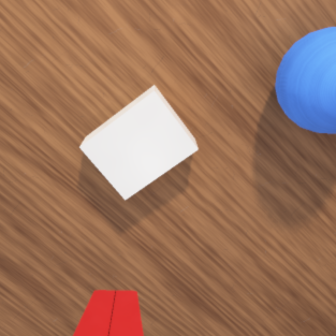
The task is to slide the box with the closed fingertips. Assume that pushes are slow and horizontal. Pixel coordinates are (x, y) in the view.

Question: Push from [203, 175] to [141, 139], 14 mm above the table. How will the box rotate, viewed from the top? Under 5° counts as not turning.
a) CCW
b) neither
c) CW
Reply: a
